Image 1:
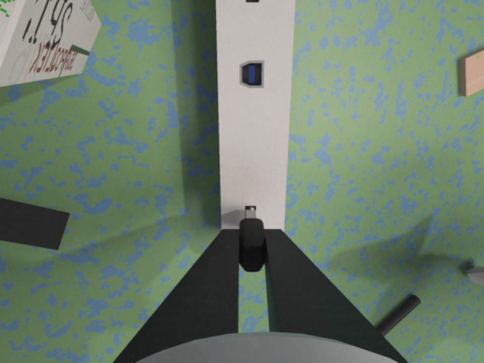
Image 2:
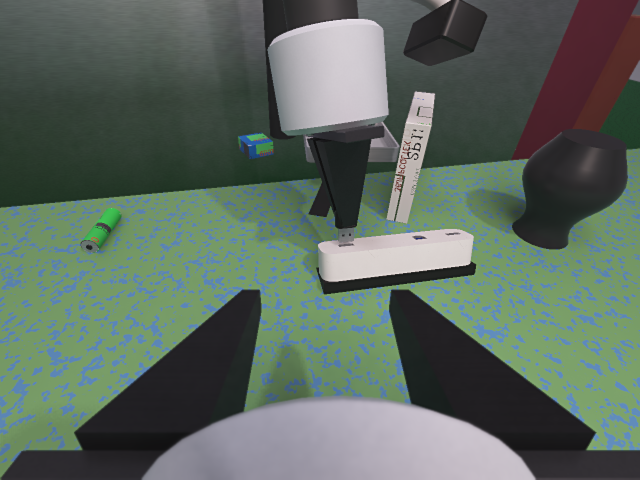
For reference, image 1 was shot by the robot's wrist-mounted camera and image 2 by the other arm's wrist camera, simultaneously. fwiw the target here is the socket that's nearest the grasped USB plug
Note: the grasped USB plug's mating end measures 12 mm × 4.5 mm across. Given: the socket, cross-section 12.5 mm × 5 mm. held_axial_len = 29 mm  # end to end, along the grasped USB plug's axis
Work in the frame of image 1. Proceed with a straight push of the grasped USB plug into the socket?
Yes. It's lined up and straight, so guide it straight in.
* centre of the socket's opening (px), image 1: (250, 218)
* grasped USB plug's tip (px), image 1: (250, 221)
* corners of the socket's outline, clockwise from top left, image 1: (245, 205), (256, 205), (255, 230), (244, 230)
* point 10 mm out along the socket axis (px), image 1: (250, 228)
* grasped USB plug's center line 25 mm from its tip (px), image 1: (252, 252)
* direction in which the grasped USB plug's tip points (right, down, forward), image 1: [0.00, -0.34, 0.94]
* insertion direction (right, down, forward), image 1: [0.00, -0.34, 0.94]
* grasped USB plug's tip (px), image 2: (345, 241)
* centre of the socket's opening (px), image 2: (346, 245)
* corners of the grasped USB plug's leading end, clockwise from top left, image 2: (337, 240), (352, 239), (354, 241), (339, 242)
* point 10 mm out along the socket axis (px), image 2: (346, 233)
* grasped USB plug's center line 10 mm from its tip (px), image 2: (345, 229)
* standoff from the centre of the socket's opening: 3.5 mm
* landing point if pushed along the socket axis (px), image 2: (345, 245)
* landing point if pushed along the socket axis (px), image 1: (250, 218)
